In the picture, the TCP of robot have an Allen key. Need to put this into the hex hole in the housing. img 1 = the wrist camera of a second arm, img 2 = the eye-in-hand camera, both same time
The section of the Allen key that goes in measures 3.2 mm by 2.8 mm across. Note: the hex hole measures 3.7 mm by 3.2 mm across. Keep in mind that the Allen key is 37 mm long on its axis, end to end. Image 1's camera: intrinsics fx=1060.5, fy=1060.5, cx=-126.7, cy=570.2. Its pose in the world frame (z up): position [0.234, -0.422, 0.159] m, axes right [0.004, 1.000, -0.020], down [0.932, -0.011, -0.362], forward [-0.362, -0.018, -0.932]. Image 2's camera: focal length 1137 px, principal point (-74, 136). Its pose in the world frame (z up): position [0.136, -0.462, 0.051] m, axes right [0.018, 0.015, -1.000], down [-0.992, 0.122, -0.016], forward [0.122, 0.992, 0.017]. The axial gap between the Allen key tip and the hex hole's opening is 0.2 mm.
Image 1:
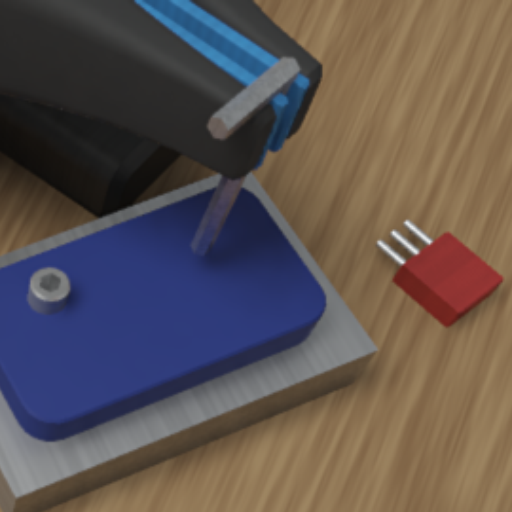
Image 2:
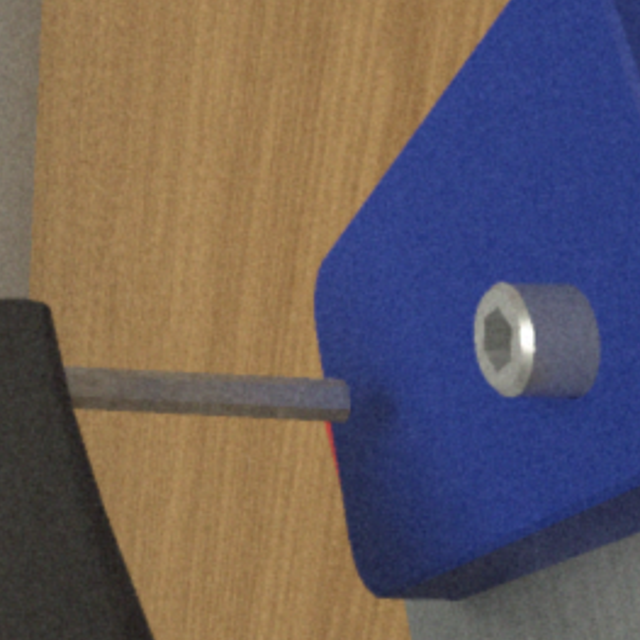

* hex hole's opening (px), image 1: (50, 282)
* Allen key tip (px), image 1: (200, 248)
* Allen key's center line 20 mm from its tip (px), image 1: (242, 158)
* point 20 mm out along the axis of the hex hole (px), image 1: (70, 193)
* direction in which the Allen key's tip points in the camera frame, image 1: [0.00, 0.34, 0.94]
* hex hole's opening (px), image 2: (497, 339)
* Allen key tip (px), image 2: (346, 400)
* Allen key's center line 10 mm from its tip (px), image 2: (213, 394)
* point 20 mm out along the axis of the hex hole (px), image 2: (137, 332)
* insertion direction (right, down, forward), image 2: [1.00, 0.02, -0.02]
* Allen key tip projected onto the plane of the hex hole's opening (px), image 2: (349, 401)
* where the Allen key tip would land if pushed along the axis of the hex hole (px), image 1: (200, 249)
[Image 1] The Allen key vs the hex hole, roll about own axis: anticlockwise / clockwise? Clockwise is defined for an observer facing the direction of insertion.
anticlockwise
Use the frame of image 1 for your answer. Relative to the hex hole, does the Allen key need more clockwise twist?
Yes.
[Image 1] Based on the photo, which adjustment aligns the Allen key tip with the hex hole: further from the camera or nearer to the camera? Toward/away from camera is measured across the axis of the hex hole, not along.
nearer
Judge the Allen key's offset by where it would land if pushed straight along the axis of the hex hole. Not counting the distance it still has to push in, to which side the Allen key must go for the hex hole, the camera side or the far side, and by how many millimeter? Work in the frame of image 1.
To the camera side, 13.5 mm.
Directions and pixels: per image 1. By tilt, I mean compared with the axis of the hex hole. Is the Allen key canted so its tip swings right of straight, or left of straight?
Left
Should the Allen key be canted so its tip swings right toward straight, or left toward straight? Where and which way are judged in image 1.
Right
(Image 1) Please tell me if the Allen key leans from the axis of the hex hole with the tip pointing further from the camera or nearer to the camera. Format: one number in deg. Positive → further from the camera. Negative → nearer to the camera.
1
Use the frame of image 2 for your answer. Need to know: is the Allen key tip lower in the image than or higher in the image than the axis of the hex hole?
lower
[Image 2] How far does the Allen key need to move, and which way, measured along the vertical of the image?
4.1 mm toward the top
